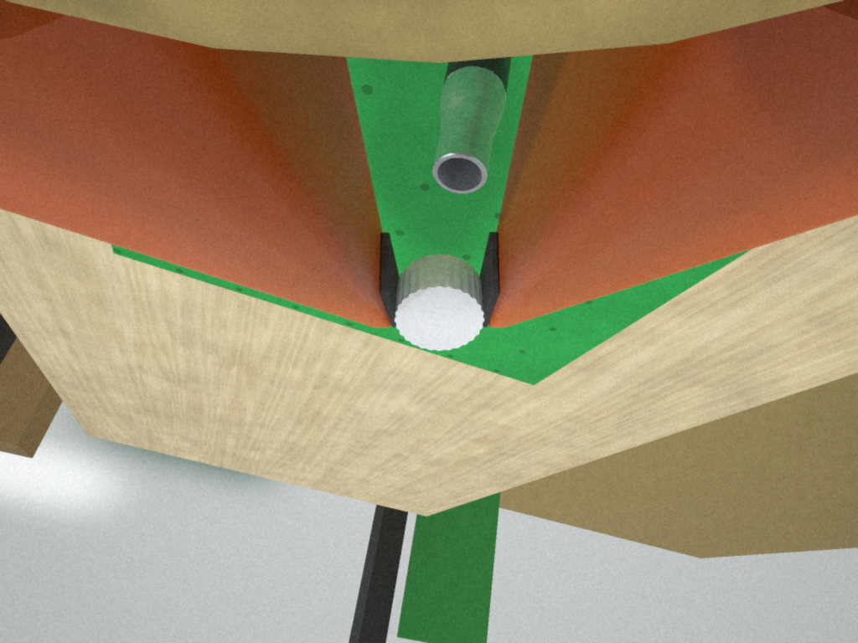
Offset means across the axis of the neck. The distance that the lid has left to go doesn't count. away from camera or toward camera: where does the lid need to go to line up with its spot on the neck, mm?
toward camera, 5.2 mm
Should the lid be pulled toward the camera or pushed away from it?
pulled
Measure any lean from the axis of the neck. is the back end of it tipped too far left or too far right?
right
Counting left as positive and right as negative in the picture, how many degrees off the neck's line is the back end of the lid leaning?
-7°
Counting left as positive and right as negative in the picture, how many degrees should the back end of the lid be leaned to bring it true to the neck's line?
7°
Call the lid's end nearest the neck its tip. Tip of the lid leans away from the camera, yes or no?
Yes
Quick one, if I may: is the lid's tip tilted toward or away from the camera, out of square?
Away
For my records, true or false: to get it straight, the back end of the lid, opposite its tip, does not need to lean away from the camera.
False
